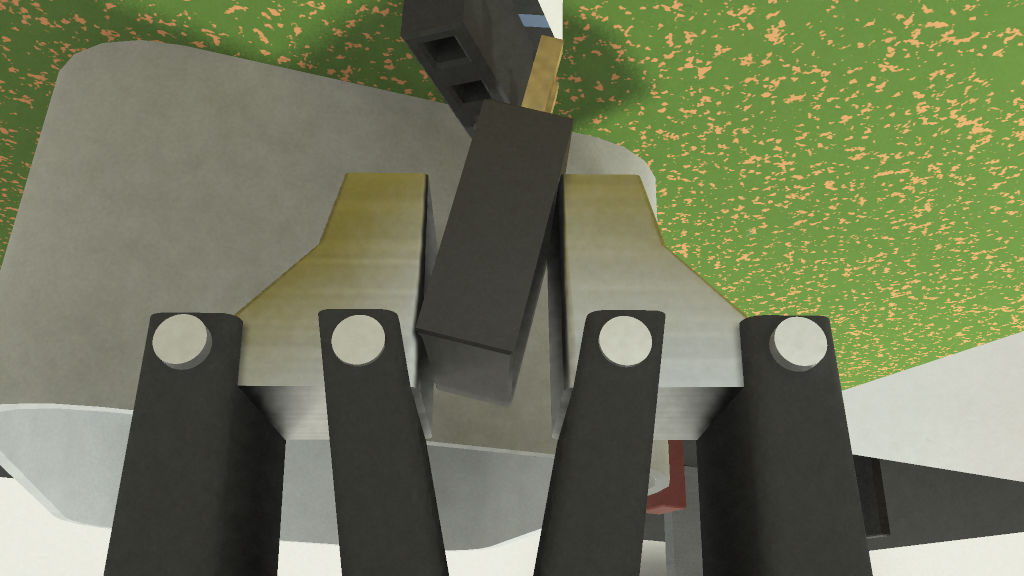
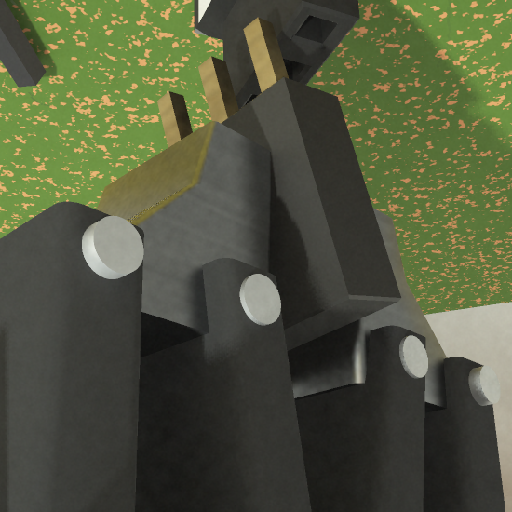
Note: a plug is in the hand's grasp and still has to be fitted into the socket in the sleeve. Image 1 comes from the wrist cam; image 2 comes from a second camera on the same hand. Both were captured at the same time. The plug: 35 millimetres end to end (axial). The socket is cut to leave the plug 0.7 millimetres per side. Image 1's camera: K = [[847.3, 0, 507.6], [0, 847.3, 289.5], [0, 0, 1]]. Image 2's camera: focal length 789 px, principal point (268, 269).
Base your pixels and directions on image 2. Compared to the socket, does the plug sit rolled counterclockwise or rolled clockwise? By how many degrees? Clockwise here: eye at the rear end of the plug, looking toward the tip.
Clockwise, 20.7°

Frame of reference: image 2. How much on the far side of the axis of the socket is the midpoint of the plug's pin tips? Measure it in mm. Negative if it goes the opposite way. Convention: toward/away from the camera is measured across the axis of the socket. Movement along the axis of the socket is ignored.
-3.6

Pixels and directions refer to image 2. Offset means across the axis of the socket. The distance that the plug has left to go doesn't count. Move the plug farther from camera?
Yes

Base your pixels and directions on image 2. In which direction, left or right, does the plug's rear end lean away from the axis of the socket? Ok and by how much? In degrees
Right, 12.4°

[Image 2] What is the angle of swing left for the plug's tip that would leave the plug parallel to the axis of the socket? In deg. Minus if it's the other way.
-12.4

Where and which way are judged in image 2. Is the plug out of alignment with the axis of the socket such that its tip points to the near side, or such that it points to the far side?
Near side

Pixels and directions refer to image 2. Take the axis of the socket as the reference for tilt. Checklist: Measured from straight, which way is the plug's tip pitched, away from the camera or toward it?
The tip is pitched 5.5° toward the camera.
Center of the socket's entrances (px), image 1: (471, 95)
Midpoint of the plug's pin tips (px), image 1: (548, 85)
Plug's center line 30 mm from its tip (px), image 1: (481, 328)
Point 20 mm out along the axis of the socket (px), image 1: (463, 244)
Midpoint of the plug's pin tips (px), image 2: (211, 64)
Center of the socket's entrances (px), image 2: (286, 72)
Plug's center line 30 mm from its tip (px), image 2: (273, 296)
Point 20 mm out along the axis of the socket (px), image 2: (293, 214)
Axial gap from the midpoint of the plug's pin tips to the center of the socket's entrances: 1.2 mm
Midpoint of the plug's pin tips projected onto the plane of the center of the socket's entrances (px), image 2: (211, 55)
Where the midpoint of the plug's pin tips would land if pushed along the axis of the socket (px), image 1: (548, 76)

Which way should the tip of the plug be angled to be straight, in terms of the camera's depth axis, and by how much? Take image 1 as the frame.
Away from the camera, 5.1°

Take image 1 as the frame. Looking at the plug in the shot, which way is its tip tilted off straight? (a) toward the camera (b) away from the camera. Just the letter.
a

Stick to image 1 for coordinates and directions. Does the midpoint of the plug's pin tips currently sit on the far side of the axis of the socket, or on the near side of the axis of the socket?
Near side

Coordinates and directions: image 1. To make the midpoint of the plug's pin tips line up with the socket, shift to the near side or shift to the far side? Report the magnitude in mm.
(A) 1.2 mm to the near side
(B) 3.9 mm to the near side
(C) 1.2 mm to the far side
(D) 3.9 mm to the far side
D

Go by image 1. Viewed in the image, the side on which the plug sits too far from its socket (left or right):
Right
